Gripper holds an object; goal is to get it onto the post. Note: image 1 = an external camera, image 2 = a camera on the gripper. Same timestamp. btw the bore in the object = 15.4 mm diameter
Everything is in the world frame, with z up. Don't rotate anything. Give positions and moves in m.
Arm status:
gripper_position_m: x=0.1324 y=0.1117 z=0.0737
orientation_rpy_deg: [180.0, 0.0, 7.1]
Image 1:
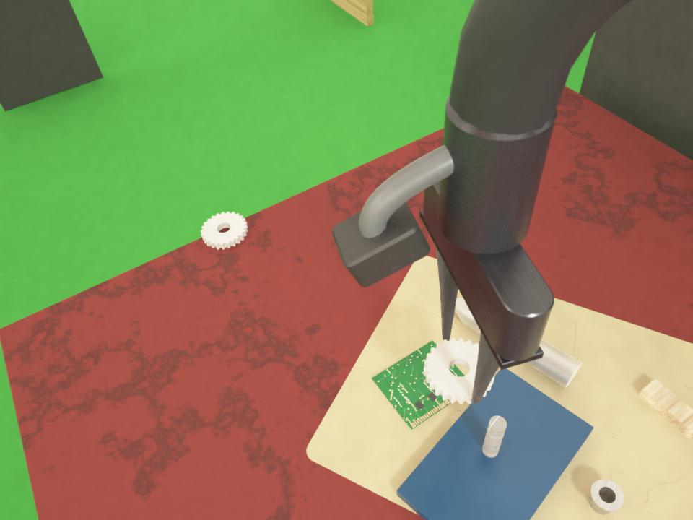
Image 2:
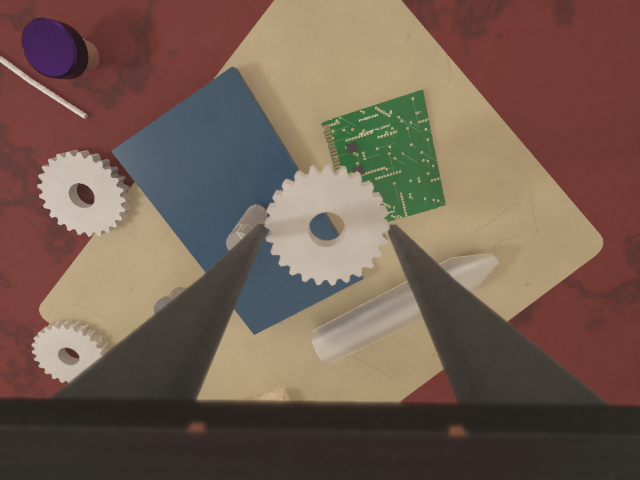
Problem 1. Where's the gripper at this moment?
x=0.1324 y=0.1117 z=0.0737

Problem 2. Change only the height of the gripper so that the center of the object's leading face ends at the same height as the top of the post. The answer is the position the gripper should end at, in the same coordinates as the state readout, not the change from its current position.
x=0.1324 y=0.1117 z=0.0635

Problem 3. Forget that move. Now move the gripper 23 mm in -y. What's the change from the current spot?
x=0.0000 y=-0.0230 z=0.0000
